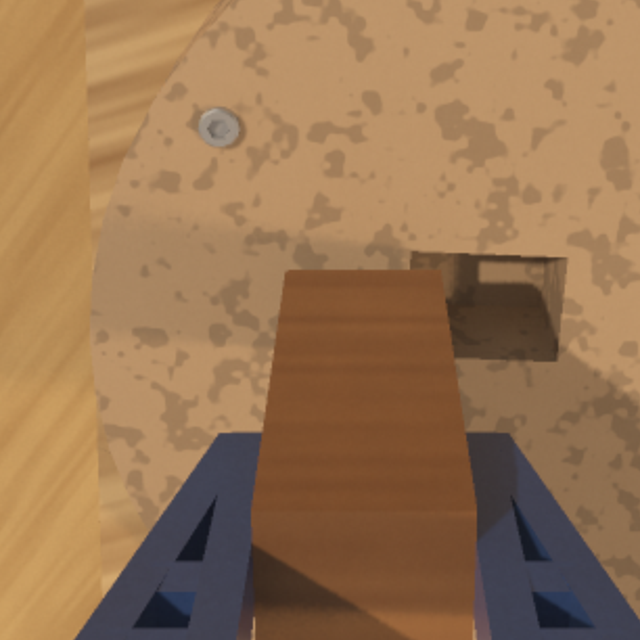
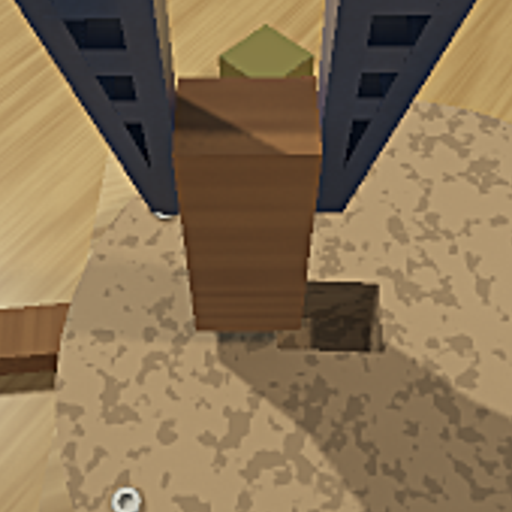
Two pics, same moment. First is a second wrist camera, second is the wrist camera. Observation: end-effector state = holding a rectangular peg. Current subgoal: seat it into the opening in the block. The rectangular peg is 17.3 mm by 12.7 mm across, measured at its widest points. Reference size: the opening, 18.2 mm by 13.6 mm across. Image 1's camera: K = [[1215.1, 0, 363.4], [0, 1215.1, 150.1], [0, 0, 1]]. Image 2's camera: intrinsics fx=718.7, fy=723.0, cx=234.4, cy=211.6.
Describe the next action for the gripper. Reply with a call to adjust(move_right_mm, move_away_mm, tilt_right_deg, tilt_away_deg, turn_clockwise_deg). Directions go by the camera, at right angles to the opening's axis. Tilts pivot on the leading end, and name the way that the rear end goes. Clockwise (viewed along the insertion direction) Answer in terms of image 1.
adjust(14.1, 2.4, 0, 0, 3)
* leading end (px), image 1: [363, 321]
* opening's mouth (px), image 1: [485, 307]
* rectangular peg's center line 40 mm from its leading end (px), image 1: [364, 543]
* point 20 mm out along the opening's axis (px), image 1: [503, 395]
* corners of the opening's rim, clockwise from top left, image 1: [410, 251], [568, 257], [556, 362], [404, 356]
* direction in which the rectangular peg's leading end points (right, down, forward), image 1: [0.00, -0.32, 0.95]
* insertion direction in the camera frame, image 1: [0.00, -0.32, 0.95]
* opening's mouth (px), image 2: [329, 315]
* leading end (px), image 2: [247, 297]
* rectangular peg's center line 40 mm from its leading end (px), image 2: [247, 139]
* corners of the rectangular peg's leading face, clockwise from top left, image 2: [198, 265], [296, 264], [300, 330], [195, 331]
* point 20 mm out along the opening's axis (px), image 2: [340, 253]
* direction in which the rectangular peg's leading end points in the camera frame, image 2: [0.02, 0.59, 0.81]
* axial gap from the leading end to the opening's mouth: 5.2 mm
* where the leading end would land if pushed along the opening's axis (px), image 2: [247, 311]
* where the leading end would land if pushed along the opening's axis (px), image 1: [363, 301]
